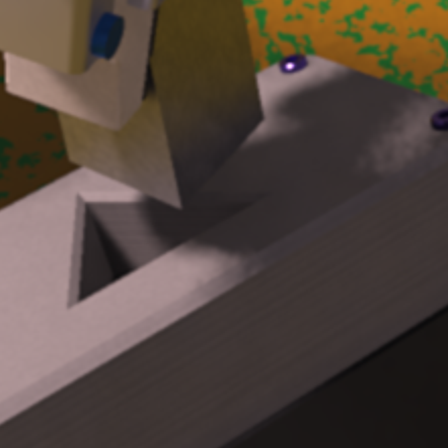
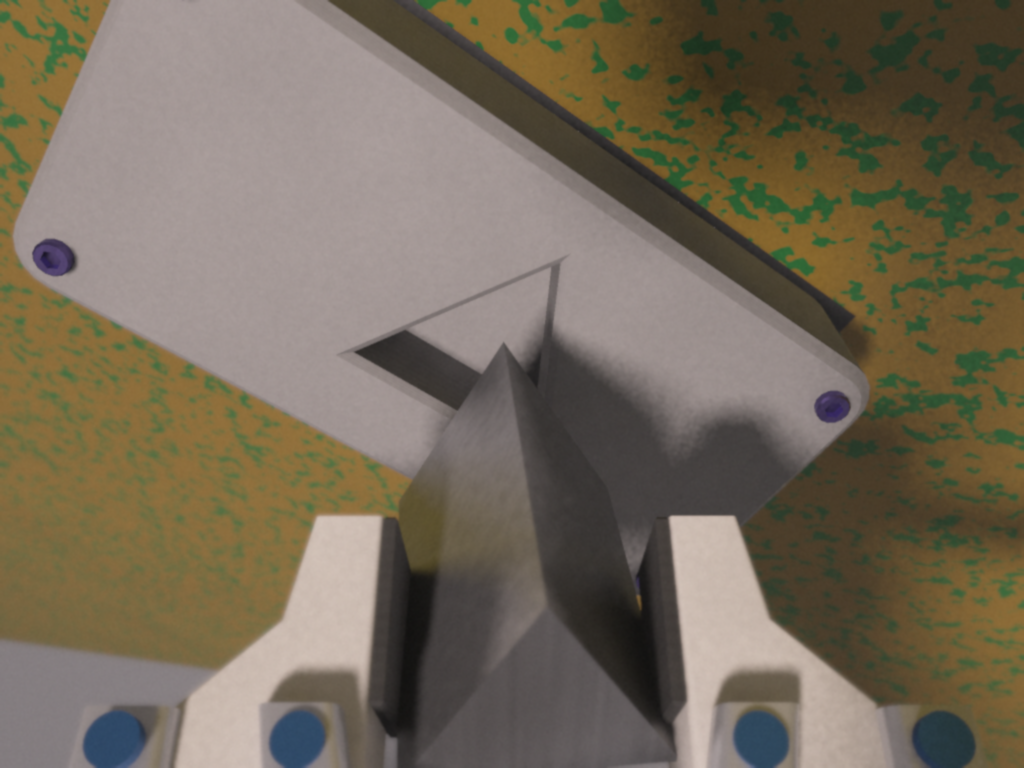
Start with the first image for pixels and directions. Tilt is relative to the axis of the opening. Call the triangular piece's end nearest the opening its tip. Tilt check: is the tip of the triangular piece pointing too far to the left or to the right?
left

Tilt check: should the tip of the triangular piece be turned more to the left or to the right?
right

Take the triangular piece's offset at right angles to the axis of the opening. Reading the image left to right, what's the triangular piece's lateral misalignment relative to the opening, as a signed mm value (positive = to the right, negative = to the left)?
+6.9 mm

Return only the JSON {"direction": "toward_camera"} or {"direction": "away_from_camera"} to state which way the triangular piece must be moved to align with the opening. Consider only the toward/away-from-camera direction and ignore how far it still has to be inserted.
{"direction": "away_from_camera"}

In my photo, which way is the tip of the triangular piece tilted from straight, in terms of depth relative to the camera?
Toward the camera

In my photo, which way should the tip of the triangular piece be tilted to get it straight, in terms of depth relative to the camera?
Away from the camera

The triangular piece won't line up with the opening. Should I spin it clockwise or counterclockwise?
Spin it 35° clockwise.

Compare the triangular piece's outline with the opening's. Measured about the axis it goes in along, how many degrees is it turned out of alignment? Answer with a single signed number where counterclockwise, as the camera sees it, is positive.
+35 degrees
